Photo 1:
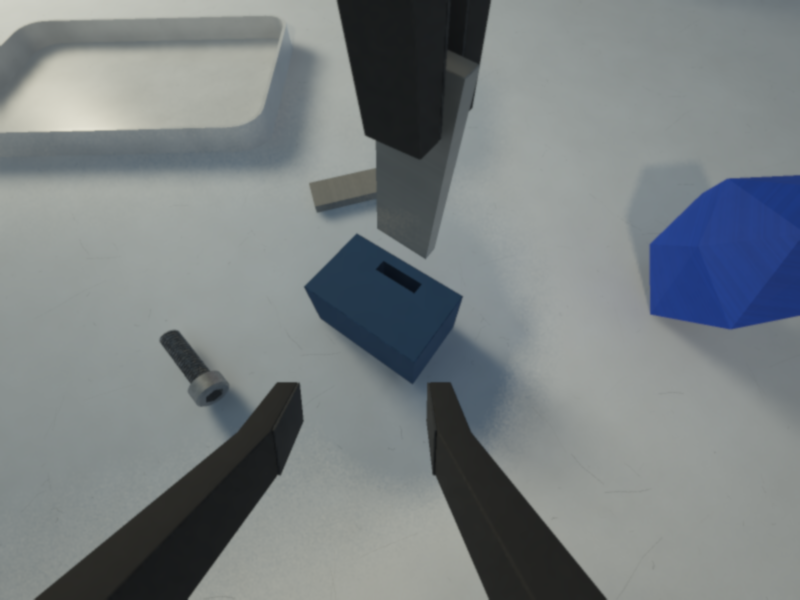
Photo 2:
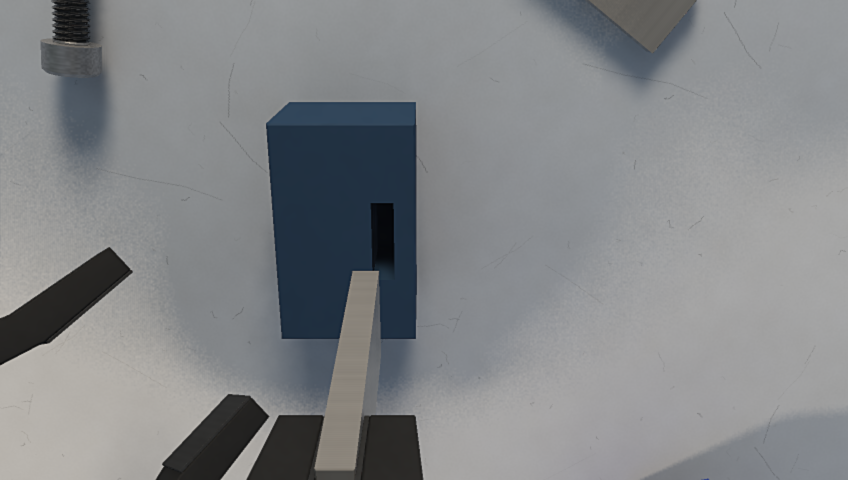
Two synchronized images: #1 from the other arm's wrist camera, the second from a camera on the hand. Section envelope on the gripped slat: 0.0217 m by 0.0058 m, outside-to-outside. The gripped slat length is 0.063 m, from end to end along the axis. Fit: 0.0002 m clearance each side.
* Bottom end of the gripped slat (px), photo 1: [405, 238]
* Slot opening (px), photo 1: [398, 276]
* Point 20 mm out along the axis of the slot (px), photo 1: [397, 250]
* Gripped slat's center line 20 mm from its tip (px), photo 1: [409, 200]
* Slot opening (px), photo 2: [382, 242]
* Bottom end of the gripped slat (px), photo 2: [367, 313]
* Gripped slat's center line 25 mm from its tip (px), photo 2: [358, 376]
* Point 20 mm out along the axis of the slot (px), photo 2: [378, 270]
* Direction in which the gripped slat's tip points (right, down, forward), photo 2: [0.00, -0.41, 0.91]
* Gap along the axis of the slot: 33 mm
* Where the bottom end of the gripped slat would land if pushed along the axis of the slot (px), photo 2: [376, 260]
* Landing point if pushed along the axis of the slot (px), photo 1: [405, 285]
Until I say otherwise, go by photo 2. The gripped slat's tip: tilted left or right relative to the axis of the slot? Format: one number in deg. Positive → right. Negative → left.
-1
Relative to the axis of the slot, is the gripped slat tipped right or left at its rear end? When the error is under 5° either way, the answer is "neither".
neither
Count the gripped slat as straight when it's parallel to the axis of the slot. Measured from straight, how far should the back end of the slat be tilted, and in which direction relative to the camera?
4°, toward the camera
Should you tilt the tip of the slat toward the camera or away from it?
away
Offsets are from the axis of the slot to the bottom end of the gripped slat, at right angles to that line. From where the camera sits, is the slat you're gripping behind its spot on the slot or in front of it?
Behind
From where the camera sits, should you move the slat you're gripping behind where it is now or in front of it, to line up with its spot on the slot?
In front
